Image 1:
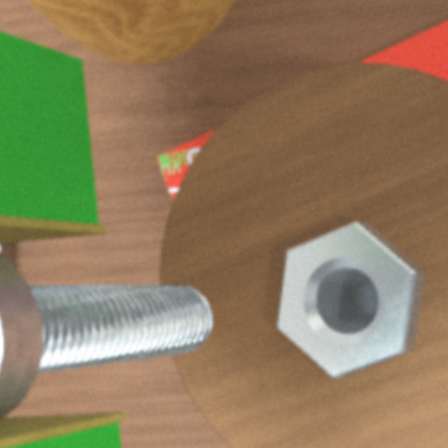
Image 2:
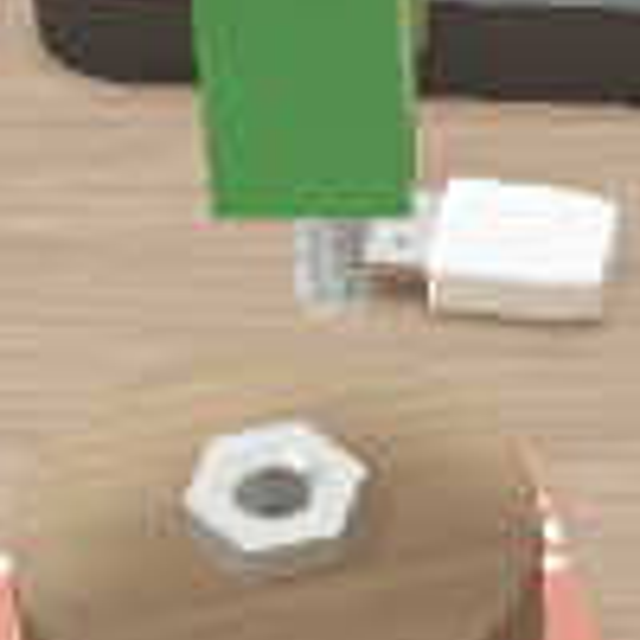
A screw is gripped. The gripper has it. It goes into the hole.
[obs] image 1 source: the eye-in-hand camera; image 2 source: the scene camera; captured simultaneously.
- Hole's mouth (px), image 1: (343, 301)
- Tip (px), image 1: (183, 319)
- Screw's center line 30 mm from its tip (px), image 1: (15, 330)
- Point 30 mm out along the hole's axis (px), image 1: (253, 311)
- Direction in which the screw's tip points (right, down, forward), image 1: [0.27, -0.12, 0.96]
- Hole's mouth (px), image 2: (273, 483)
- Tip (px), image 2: (333, 292)
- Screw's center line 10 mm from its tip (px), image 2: (328, 229)
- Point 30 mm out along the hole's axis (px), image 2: (258, 296)
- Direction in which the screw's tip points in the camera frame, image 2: [0.04, 0.80, 0.60]
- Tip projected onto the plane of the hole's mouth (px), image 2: (347, 482)
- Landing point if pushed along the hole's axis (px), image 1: (286, 307)
